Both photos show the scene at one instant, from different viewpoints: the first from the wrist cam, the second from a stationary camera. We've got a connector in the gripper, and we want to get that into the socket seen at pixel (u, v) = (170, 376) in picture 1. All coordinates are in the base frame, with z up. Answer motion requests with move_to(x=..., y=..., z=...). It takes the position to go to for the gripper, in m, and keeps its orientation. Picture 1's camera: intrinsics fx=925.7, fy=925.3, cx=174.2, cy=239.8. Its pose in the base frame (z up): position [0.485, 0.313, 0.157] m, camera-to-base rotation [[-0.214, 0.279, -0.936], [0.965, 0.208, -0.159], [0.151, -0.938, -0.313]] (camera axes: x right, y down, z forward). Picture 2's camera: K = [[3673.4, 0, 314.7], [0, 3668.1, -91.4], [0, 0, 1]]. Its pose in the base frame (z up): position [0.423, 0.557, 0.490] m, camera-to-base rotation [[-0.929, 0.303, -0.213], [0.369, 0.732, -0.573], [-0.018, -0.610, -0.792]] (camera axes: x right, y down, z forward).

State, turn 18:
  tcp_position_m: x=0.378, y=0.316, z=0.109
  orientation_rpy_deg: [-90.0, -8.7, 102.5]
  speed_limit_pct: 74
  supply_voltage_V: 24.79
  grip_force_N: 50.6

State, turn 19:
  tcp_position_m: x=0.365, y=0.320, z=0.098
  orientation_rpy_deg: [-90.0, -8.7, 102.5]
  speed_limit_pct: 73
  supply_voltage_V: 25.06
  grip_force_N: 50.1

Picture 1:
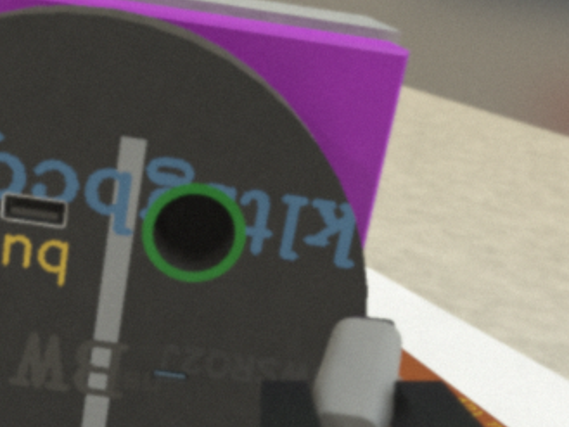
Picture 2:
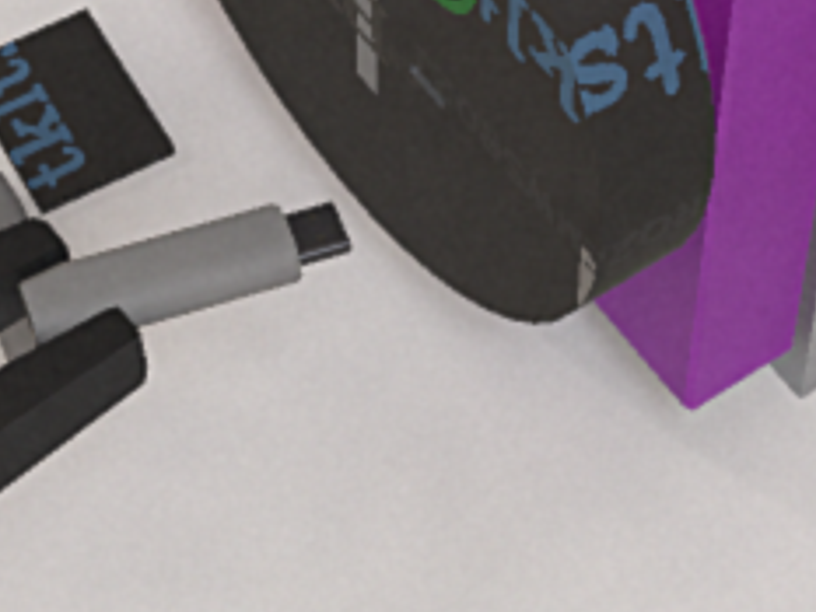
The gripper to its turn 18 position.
move_to(x=0.378, y=0.316, z=0.109)

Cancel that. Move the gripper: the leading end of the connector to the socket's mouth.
move_to(x=0.338, y=0.283, z=0.066)
